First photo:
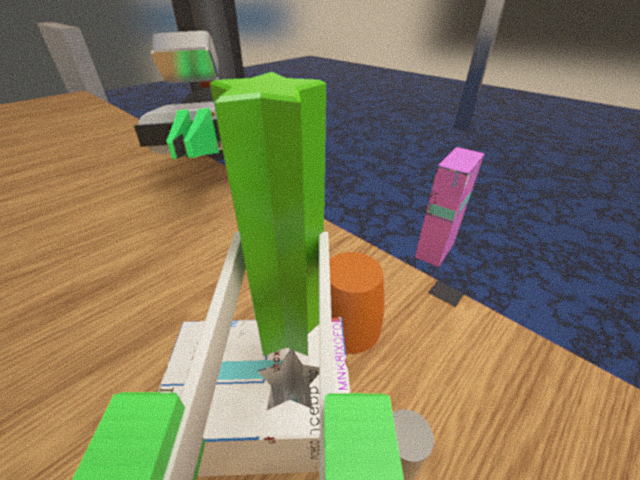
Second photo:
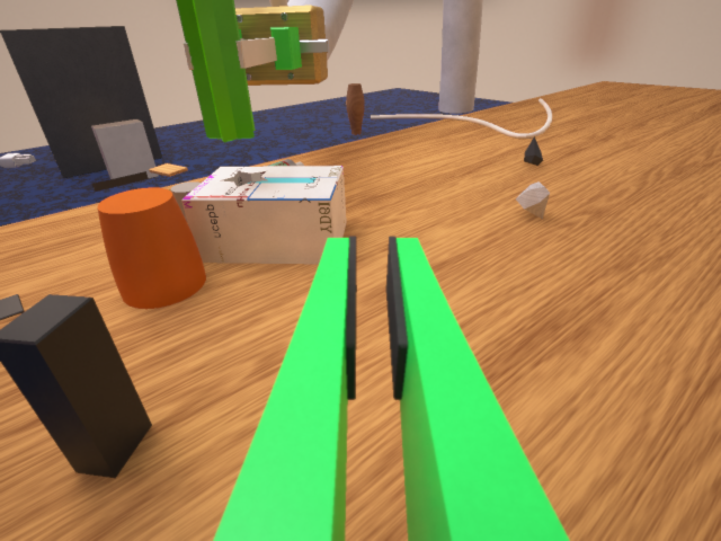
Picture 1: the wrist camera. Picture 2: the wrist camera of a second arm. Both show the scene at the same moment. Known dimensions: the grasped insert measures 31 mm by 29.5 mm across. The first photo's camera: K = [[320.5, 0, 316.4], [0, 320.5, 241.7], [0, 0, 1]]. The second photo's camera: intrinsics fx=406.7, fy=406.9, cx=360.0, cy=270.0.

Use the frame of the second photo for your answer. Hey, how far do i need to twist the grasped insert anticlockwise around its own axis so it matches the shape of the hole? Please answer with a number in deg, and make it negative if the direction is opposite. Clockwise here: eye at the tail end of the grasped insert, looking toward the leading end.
2

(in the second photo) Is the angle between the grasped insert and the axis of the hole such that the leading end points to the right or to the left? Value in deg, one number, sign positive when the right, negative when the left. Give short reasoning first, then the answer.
Leading end at [233, 136]
50 mm back along its center line: [216, 46]
If it were straight, that would be at [216, 46]
The difference has a component of 0.0 px to the right
At about 1.83 px/mm, that's 0.0 / 1.83 = 0.0 mm
Its tail end leans asin(0.0 / 50) = 0° that way
Answer: 0

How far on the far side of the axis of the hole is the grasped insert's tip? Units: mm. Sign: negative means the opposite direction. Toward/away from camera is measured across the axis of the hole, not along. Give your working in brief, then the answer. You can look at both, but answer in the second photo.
The second photo: leading end at [233, 136], hole at [246, 177]
The first photo: leading end at [288, 331], hole at [290, 379]
Let g be the gap along the axis, d the offset away from the second photo's camera, and s the offset to the right in the second photo
s ≈ -2.9 mm
In the second photo it looks 26.0 mm out along the axis: 0.95 g + 0.3 d = 26.0
In the first photo it looks 20.0 mm out along the axis: 0.48 g - 0.85 d - 0.22 s = 20.0
Solving: g = 29.3 mm, d = -6.2 mm
Answer: -6.2
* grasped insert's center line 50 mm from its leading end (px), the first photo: [280, 246]
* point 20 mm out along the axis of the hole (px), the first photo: [288, 356]
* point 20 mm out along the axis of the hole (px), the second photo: [240, 148]
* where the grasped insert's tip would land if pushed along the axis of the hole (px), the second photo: [242, 181]
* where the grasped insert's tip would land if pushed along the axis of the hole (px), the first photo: [291, 366]
